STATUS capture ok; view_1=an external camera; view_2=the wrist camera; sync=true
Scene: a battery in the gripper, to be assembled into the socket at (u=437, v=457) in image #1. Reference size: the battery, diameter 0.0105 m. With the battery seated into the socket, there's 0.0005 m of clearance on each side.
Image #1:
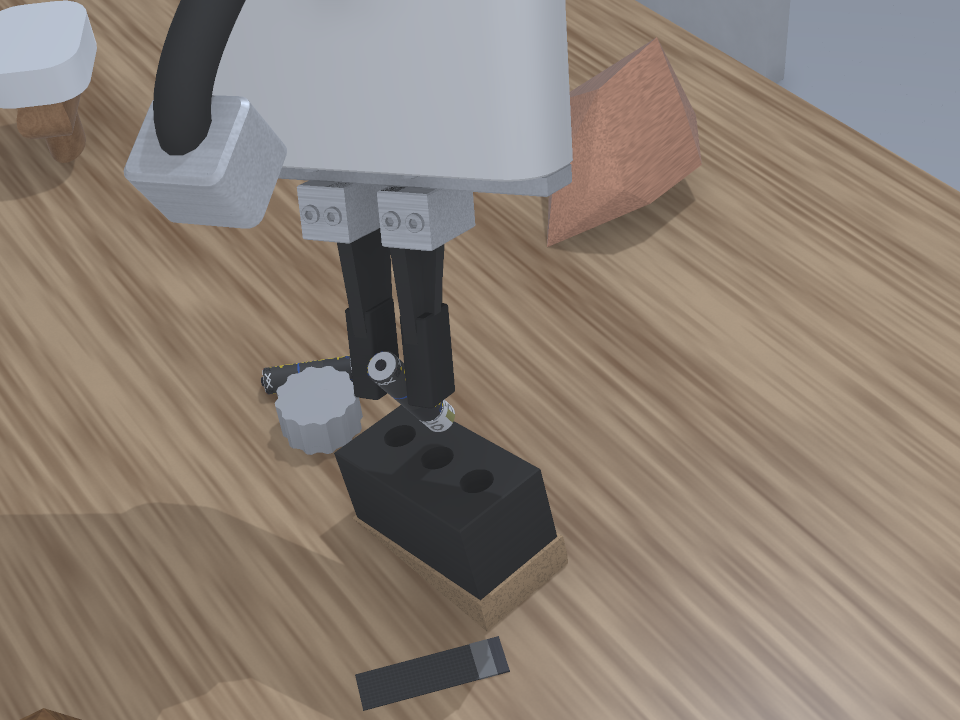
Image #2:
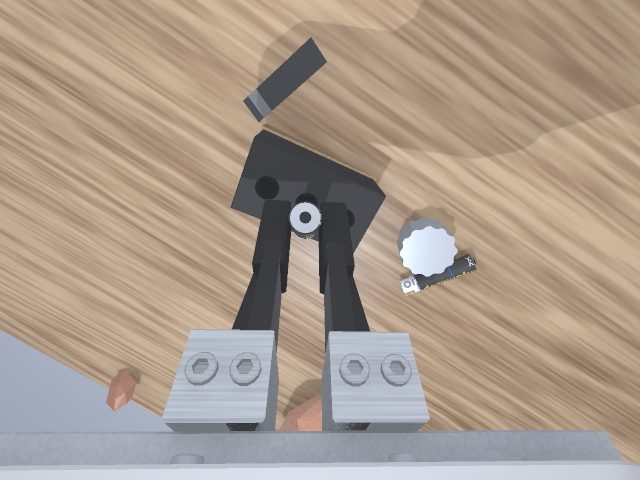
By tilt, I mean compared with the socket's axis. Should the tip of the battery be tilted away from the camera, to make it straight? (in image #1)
No

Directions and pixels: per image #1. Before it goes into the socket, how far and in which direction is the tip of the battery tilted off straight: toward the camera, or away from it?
23° away from the camera

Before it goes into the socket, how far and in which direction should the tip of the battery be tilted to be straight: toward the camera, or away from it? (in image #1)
23° toward the camera

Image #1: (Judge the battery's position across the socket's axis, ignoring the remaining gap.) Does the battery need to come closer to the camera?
Yes.

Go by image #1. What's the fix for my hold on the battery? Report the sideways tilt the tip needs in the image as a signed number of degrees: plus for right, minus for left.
-17°

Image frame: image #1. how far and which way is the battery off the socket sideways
5.1 mm right

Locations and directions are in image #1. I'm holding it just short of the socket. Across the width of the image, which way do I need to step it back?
To the left.

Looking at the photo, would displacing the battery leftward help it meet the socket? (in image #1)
Yes
